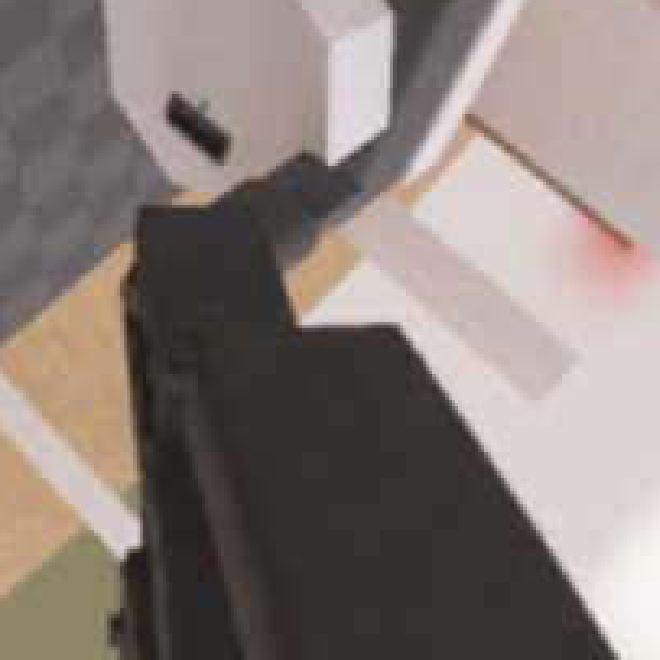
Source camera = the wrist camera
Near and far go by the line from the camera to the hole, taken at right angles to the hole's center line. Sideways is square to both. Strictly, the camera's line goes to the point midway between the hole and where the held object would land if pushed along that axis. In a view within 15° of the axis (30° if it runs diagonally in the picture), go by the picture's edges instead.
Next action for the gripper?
Swing the held component's rear end 7 degrees to the near side, pivoting on its tip. Twist it 9 degrees clockwise, as seen from its rear end. Shift the held component 17.9 mm toward the top of the picture and 21.7 mm to the far side. Then guide it straight in.
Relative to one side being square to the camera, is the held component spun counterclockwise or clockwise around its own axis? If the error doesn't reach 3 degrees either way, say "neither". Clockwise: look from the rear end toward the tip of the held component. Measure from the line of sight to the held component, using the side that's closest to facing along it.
counterclockwise
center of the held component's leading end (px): [332, 177]
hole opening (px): [197, 128]
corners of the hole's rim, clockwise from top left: [174, 96], [227, 139], [219, 161], [168, 118]
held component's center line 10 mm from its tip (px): [290, 207]
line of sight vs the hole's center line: 48 degrees
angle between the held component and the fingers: 54 degrees
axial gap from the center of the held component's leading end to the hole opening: 0.6 mm
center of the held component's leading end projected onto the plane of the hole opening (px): [334, 175]
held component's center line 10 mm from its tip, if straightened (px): [294, 203]
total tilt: 7 degrees
